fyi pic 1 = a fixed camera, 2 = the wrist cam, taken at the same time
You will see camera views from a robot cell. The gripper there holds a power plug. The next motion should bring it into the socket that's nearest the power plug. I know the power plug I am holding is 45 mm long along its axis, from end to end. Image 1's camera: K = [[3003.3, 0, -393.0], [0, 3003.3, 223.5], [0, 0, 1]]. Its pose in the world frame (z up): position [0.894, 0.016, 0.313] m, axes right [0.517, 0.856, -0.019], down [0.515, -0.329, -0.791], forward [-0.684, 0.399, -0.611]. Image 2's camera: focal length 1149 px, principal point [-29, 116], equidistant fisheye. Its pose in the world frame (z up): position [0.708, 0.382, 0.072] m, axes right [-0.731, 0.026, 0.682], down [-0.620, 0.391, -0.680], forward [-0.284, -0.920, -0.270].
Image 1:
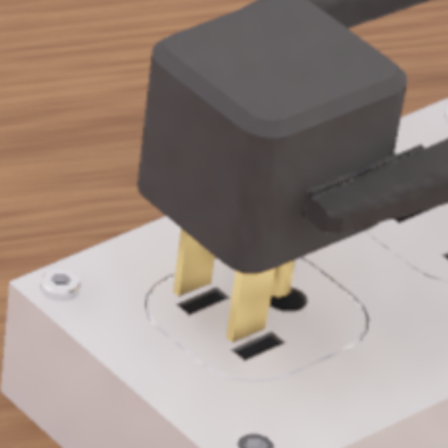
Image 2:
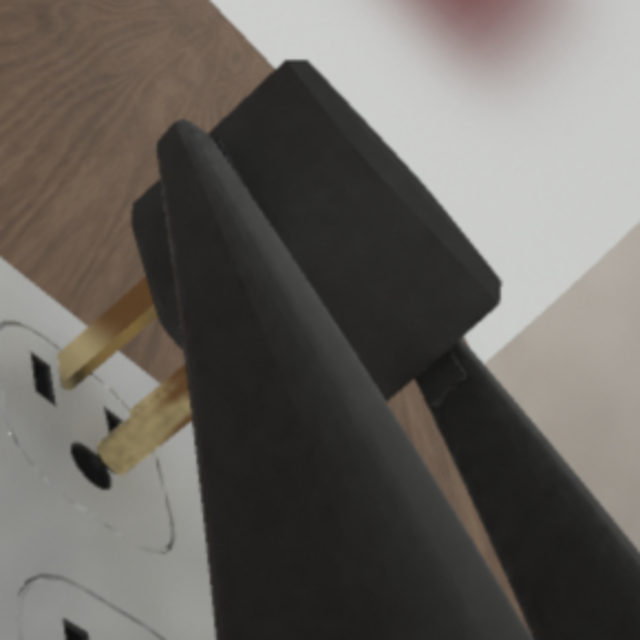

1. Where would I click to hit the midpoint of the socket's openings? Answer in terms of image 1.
[256, 311]
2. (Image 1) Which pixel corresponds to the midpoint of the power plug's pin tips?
[245, 301]
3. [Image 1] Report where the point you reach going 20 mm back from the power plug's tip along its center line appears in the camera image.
[260, 196]
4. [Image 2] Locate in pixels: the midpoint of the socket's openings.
[85, 433]
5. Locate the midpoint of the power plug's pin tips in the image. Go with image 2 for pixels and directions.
[103, 429]
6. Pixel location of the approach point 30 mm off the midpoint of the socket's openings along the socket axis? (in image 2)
[283, 264]
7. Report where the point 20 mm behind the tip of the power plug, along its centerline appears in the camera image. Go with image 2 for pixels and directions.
[232, 320]
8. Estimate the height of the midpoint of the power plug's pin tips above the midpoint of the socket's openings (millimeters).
1
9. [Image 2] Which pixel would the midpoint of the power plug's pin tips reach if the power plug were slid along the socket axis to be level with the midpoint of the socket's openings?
[95, 435]
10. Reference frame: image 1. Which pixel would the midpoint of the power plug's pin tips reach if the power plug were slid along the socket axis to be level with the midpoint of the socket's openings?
[244, 307]
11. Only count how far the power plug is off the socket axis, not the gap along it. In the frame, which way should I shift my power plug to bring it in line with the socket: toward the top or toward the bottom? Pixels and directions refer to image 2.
top
